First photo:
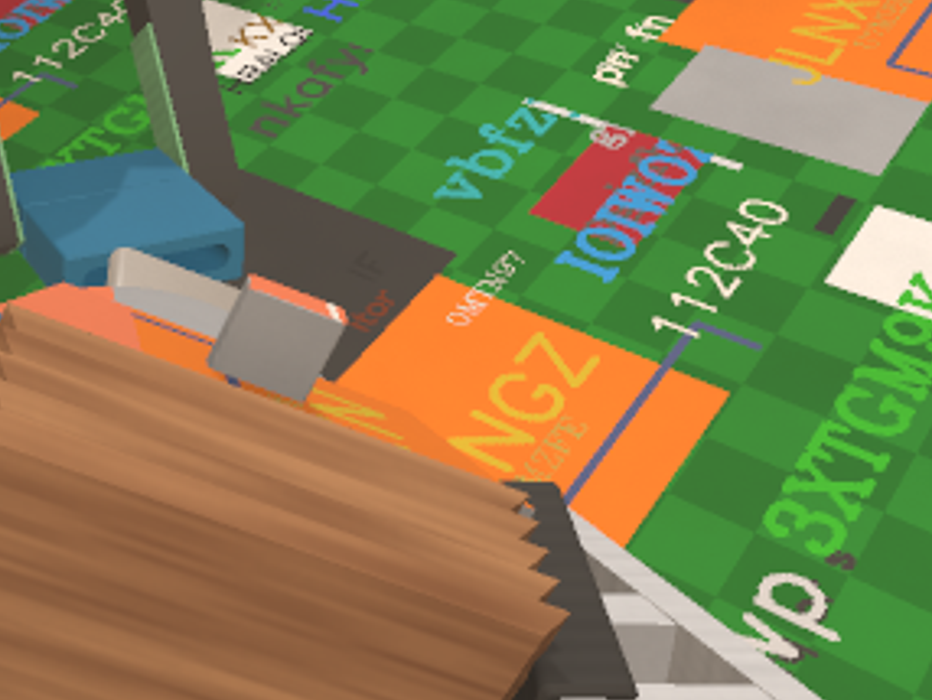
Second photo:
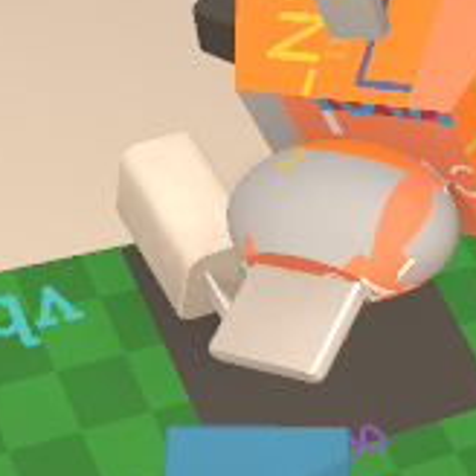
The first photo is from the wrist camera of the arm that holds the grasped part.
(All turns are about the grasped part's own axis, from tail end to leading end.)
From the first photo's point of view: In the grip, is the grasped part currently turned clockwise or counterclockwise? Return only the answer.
Clockwise

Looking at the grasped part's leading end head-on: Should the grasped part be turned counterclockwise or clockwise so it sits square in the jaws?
Clockwise

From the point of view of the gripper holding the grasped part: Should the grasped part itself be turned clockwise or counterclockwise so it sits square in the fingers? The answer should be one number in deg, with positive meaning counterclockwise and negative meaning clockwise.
22.7

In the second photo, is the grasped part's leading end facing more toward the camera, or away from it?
Toward

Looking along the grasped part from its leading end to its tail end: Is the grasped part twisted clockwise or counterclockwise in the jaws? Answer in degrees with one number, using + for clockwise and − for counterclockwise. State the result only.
-22.7
